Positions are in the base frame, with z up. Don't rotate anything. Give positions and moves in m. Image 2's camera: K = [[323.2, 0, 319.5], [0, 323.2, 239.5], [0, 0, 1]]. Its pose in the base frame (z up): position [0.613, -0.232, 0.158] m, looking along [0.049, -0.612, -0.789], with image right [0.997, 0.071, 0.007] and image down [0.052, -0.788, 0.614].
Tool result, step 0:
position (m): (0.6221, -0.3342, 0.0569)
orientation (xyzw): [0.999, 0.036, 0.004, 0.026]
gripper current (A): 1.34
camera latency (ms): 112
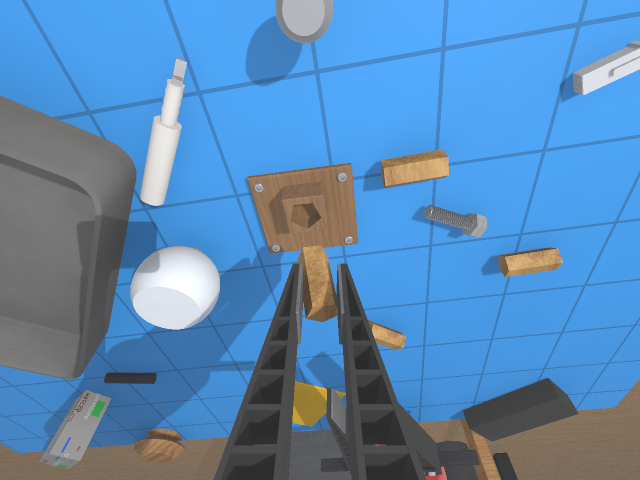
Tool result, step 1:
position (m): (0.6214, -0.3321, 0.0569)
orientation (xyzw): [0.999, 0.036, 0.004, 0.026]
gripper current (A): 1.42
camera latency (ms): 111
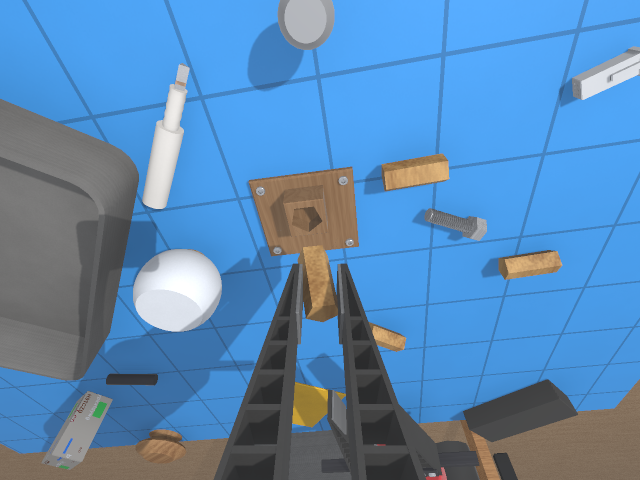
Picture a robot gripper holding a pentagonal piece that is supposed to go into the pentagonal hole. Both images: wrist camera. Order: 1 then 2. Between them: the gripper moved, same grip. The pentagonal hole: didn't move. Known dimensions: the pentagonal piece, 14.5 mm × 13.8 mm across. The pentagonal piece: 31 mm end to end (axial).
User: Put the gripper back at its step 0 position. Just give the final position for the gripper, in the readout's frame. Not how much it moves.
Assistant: (0.6221, -0.3342, 0.0569)
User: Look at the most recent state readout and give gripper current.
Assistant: 1.42 A
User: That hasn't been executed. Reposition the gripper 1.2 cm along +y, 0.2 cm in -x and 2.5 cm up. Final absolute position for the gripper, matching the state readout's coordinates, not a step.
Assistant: (0.6194, -0.3201, 0.0819)
